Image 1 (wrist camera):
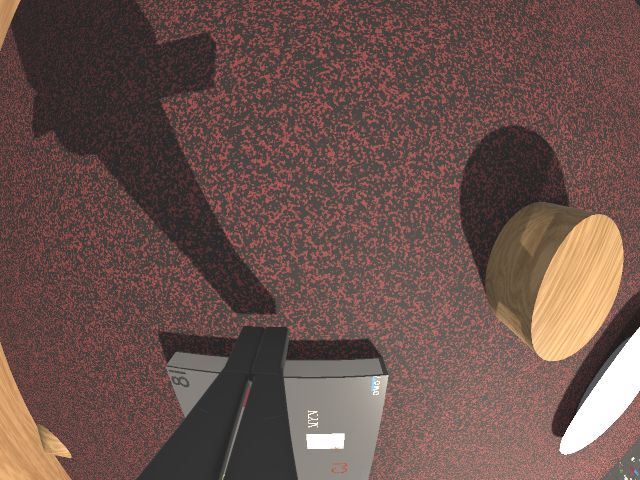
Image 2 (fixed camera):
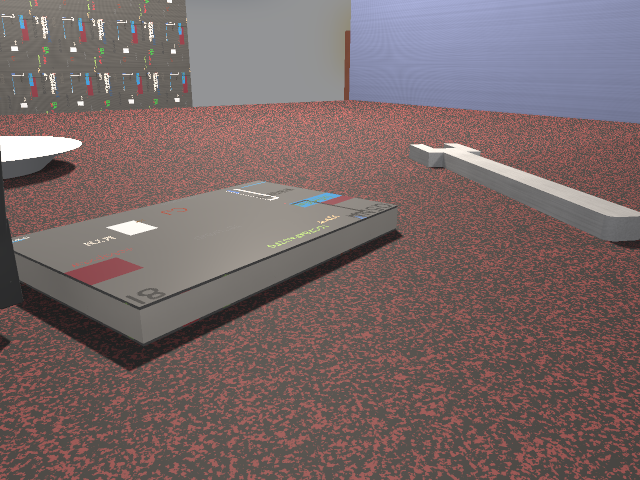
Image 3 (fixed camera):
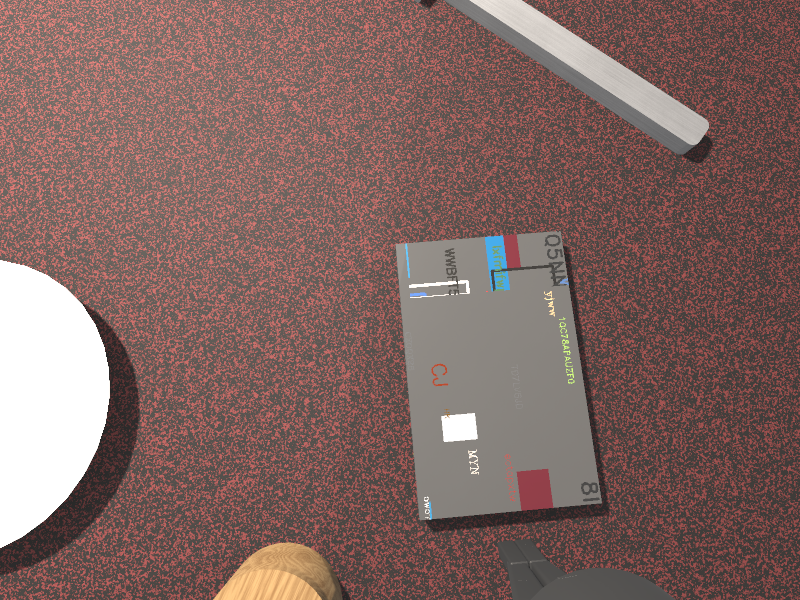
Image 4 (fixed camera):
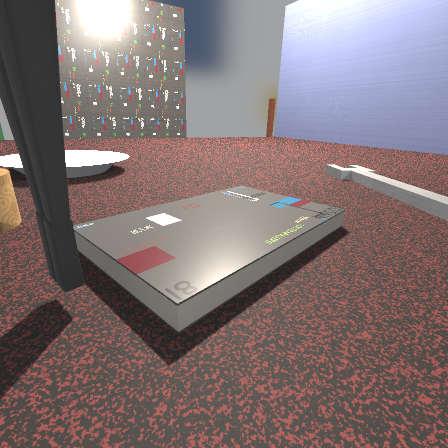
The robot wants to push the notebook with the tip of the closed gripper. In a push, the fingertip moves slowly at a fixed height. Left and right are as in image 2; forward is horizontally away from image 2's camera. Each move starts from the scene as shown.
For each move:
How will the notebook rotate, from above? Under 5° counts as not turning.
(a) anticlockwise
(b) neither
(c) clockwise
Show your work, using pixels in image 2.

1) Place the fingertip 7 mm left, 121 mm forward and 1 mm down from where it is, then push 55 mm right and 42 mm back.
Center of mass: (221, 234)
Path: (116, 206) to (202, 230)
Looking along the push, its line passes 3 mm right of the center of mass.
That leaves almost no lever to turn it.
Answer: b

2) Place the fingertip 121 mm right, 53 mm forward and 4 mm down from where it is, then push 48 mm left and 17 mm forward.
Center of mass: (221, 234)
Path: (364, 255) to (253, 242)
The line of the push goes through the center of mass.
That leaves almost no lever to turn it.
Answer: b

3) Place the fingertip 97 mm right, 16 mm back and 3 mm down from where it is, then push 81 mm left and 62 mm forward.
Center of mass: (221, 234)
Path: (303, 332) to (108, 258)
Looking along the push, its line passes 47 mm left of the center of mass.
Pushing on the left turns it clockwise.
Answer: c
